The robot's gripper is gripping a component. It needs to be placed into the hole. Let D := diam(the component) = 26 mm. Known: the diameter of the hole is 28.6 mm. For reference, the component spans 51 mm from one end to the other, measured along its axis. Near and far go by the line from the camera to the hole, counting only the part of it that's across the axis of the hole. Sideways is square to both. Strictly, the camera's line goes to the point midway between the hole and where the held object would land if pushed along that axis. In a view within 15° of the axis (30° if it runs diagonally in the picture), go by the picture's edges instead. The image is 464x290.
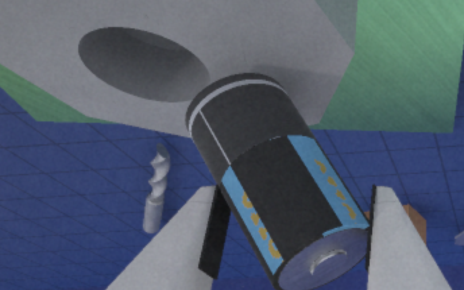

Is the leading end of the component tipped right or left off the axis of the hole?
Left
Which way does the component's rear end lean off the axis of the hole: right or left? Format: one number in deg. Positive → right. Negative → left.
27
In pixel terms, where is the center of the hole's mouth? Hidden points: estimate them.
(147, 68)
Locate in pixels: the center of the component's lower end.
(237, 110)
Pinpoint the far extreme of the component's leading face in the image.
(234, 144)
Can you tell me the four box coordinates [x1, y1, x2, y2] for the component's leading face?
[184, 72, 285, 145]
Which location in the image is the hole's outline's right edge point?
(210, 84)
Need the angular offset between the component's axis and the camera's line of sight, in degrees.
50
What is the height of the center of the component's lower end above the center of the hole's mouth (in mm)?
7
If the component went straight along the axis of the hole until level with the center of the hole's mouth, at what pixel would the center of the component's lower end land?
(241, 89)
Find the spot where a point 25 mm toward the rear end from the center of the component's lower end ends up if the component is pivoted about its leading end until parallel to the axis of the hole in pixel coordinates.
(223, 196)
